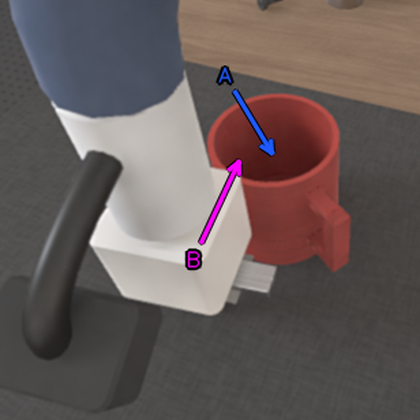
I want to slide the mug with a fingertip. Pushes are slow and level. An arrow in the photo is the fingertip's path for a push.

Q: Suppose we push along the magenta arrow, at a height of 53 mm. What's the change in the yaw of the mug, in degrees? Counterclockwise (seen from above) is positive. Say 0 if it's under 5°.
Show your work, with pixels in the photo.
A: The push goes from (201, 242) to (238, 162).
In the photo, it goes mostly up.
The center of mass is at (284, 191). Projected to the push's height, it's at (282, 173).
The push's line passes left of the center of mass.
Pushing up, left of the center of mass, turns it clockwise.
Answer: -32
